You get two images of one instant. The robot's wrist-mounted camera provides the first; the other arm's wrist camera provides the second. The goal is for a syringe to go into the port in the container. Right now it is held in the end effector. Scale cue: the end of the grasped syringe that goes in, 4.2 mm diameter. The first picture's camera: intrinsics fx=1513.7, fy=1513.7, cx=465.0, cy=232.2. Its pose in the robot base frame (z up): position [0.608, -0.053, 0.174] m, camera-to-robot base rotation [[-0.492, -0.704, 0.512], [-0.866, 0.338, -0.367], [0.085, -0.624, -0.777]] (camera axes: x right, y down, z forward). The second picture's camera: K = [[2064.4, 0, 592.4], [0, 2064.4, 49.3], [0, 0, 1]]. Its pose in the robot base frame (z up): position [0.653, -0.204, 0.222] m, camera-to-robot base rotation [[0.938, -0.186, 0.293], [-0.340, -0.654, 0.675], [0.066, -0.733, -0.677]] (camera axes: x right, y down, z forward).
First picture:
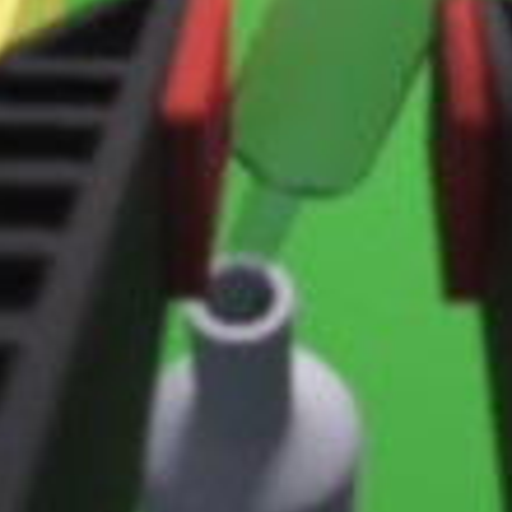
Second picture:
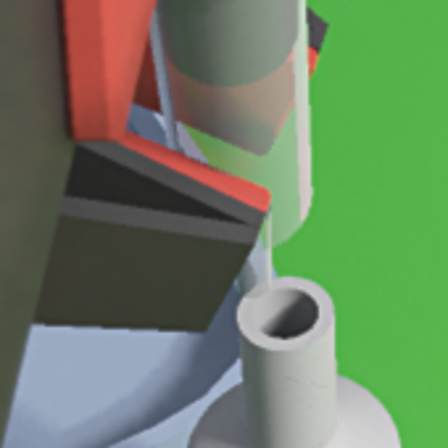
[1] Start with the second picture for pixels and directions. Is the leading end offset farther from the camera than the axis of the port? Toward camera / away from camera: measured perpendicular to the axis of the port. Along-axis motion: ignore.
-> yes

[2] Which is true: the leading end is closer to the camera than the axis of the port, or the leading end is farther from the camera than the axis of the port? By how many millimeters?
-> farther, 1.3 mm

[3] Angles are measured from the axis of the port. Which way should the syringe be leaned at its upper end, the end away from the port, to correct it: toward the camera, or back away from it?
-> Back away from it

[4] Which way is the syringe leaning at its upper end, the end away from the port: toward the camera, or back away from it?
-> Toward the camera
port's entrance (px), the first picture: [239, 296]
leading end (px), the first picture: [229, 301]
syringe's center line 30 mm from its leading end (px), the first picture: [349, 21]
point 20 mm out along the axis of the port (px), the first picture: [230, 132]
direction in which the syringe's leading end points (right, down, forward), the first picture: [-0.37, 0.65, 0.67]
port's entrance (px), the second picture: [285, 313]
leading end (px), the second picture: [253, 281]
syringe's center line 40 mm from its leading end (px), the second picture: [232, 69]
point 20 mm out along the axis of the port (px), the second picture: [277, 163]
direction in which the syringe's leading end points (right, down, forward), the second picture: [-0.10, 0.50, 0.86]
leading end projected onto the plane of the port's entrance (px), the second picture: [254, 304]
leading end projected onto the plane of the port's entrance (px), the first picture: [231, 326]

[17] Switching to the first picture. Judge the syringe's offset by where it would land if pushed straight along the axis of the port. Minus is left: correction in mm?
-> 0.8 mm

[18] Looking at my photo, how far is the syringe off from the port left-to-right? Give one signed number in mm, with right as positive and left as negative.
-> -0.8 mm
